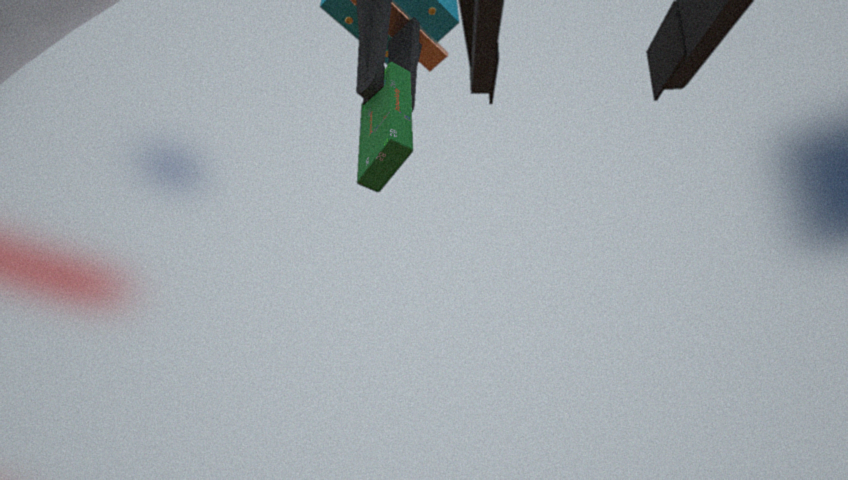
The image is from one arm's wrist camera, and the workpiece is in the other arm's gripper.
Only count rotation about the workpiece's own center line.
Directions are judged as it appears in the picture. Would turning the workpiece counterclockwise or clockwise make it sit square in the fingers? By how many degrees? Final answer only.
clockwise, 12°
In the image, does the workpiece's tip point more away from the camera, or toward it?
toward
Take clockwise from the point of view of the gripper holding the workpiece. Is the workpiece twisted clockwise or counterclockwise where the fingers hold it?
clockwise
